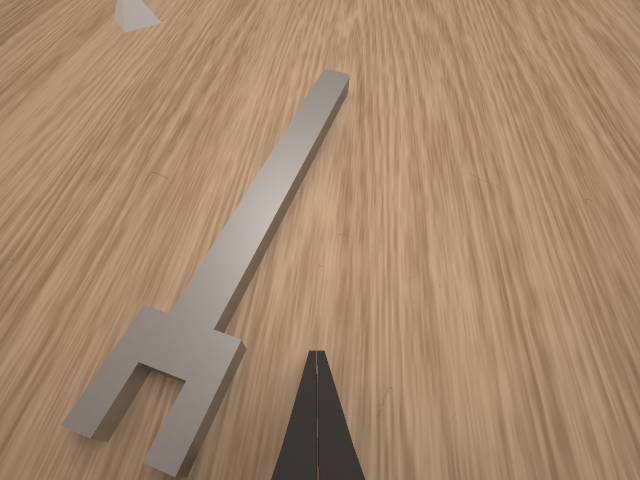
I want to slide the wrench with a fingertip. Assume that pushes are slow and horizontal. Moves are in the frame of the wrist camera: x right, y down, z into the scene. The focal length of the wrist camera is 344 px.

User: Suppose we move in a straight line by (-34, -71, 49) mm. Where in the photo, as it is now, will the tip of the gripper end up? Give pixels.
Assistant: (248, 181)

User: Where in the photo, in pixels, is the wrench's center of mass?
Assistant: (260, 214)

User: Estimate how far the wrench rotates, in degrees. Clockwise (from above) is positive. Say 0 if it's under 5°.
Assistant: 0

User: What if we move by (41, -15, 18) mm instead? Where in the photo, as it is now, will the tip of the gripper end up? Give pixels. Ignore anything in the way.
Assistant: (421, 309)
